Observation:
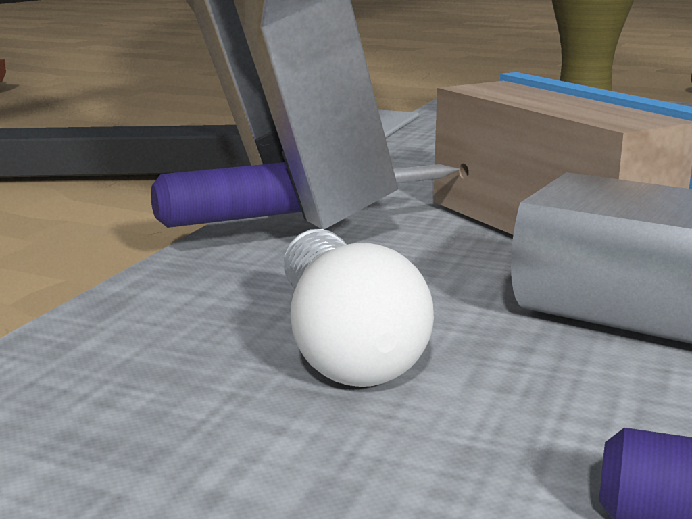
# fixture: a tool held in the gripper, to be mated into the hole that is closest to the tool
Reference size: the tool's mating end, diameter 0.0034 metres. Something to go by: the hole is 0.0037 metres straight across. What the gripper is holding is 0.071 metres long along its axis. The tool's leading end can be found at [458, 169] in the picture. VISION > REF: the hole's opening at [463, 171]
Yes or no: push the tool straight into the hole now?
No. Swing the tool's rear end 2° down in the image and 6° towards the camera, pivoting on its tip. Shift the tool 1 mm down in the image. Then guide it straight in.
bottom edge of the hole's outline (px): [465, 179]
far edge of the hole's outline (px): [459, 171]
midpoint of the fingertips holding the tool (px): [328, 192]
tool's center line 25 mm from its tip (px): [360, 179]
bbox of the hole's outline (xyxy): [459, 163, 468, 179]
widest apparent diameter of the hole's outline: 16 px
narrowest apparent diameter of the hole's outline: 9 px
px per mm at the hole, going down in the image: 4.3
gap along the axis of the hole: 1 mm
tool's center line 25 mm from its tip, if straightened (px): [366, 183]
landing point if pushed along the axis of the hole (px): [463, 168]
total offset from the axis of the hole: 1 mm
